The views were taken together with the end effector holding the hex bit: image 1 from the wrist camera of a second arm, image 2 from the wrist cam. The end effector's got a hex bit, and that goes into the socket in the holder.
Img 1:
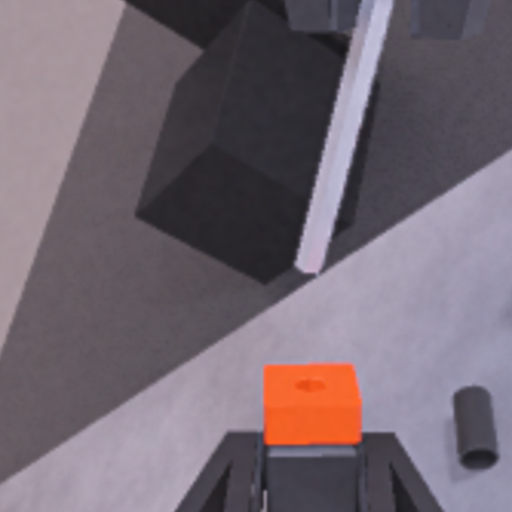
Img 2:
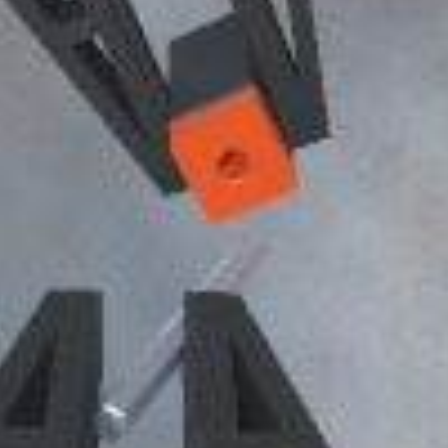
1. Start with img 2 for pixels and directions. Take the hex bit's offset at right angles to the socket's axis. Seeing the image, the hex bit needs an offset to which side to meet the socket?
The left
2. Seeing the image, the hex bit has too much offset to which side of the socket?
The right
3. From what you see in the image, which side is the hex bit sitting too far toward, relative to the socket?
The right
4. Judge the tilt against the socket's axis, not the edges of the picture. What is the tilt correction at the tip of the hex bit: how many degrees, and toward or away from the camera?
14° toward the camera
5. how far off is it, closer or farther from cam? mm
farther, 4 mm
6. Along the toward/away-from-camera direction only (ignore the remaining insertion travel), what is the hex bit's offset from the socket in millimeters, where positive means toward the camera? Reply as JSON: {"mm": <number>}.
{"mm": -4}
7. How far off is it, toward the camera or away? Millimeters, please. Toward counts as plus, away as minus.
-4 mm
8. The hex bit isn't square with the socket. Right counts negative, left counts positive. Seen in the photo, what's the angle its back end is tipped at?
16°
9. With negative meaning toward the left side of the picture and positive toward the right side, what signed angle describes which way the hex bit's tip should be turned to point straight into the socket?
-16°
